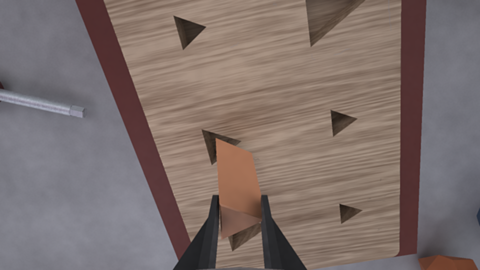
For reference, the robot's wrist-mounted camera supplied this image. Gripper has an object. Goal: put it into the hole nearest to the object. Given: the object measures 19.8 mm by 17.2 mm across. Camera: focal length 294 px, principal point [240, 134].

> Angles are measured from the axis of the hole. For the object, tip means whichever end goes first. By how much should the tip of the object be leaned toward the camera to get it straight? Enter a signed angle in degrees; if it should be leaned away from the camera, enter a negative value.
-9°

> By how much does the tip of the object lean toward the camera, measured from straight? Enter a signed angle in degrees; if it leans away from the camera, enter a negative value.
9°

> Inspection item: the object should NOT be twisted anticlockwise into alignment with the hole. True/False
False

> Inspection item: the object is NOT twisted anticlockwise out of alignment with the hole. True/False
True

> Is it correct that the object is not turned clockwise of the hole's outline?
No

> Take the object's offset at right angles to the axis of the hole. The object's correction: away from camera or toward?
Toward the camera.

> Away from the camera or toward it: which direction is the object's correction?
Toward the camera.

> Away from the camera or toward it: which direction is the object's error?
Away from the camera.

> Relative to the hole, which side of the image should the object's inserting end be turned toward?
Right

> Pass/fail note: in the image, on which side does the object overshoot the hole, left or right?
Right

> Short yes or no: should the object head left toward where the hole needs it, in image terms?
Yes
